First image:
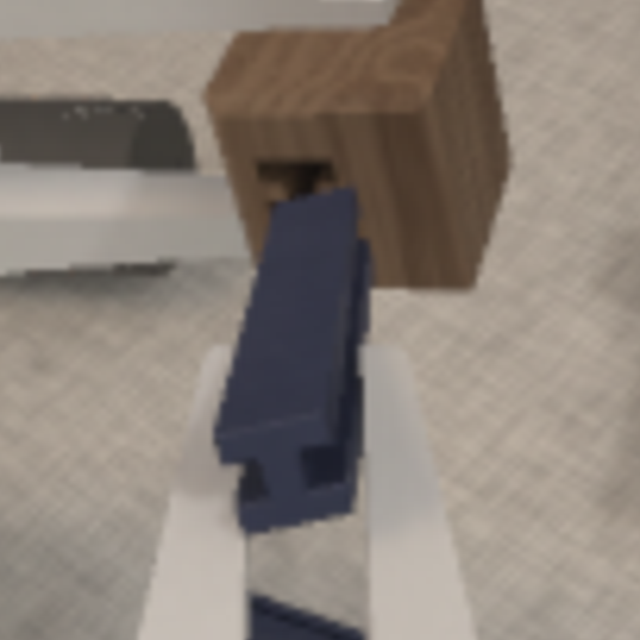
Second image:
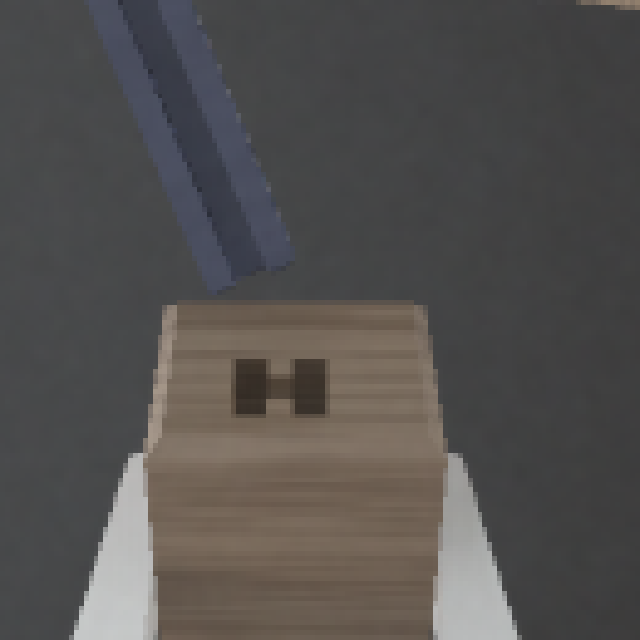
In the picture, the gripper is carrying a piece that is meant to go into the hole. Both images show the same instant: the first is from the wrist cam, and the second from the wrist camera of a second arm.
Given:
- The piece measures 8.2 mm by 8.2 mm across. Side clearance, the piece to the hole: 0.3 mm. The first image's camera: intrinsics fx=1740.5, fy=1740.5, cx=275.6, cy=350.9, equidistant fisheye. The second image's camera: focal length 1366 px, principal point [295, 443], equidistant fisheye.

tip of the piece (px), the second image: [252, 270]
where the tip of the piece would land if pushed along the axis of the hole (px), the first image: [348, 175]

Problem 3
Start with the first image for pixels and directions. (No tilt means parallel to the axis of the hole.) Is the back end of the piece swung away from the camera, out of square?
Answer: No

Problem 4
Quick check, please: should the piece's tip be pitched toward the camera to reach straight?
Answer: Yes
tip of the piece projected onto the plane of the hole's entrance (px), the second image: [254, 352]
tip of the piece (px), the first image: [324, 231]

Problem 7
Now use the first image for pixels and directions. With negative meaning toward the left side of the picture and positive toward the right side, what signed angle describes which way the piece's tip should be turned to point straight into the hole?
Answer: +3°

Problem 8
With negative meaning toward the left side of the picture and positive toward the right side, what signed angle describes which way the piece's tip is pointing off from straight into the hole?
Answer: -3°
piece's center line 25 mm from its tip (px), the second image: [148, 21]
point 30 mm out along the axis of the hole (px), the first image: [215, 389]
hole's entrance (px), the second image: [279, 387]

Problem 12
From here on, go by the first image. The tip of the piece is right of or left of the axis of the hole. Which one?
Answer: right
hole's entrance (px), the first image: [301, 193]
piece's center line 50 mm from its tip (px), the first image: [292, 425]

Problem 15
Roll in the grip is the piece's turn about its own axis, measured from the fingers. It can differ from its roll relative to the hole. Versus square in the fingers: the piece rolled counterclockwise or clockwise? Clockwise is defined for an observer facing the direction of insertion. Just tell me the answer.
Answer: counterclockwise
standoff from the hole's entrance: 9.2 mm

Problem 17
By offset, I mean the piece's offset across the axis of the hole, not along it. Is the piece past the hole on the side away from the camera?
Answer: No

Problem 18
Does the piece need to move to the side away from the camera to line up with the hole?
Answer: Yes

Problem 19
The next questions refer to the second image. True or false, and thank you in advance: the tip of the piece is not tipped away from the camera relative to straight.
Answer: True

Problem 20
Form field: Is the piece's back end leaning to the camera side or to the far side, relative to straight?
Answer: The back end leans 18° to the far side.

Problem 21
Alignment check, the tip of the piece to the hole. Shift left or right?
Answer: right

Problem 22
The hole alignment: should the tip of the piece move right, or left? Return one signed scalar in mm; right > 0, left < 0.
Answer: +2.4
